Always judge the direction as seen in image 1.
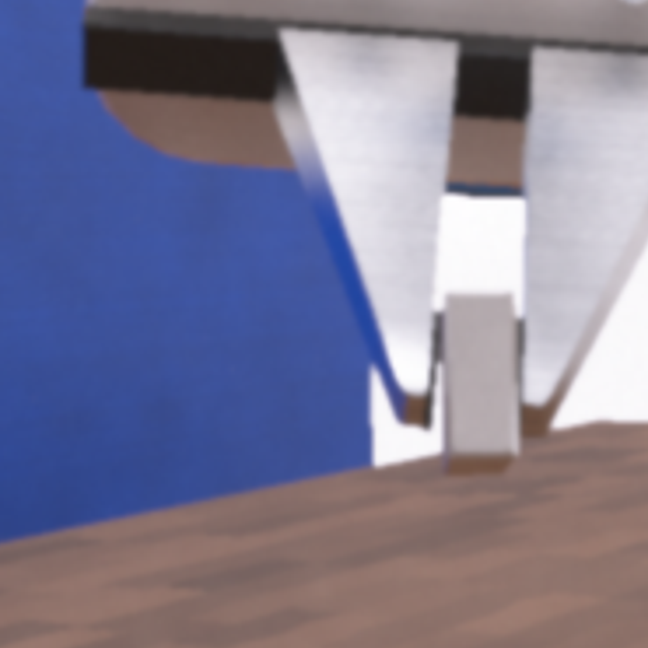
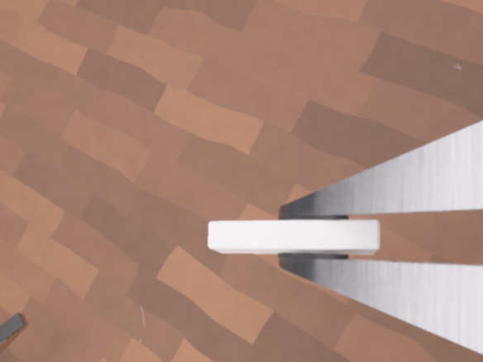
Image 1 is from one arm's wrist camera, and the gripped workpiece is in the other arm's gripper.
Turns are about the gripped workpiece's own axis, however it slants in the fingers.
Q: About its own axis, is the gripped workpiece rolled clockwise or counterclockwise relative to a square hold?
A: Counterclockwise

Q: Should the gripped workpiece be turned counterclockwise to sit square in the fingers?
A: No
